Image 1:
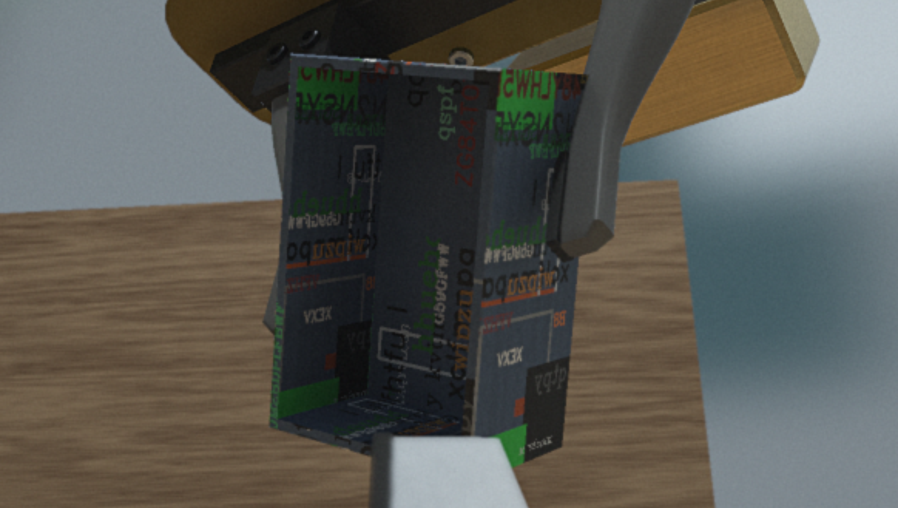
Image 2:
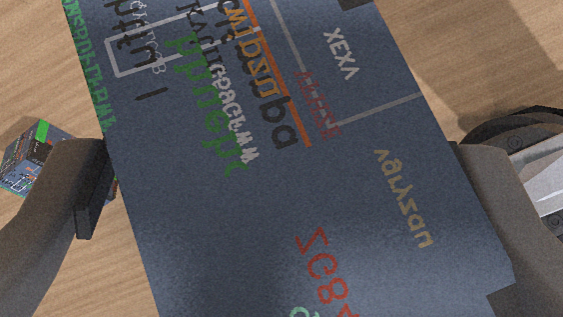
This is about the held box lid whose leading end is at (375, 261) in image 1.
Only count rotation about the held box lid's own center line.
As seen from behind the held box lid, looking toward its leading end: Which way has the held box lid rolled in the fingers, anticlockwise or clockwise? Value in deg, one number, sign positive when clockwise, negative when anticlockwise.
-23
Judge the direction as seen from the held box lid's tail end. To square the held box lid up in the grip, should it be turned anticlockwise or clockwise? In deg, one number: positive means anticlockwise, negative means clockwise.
-23
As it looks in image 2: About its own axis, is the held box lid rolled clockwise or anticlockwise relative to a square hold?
Anticlockwise
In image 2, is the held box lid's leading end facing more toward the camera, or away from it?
Away
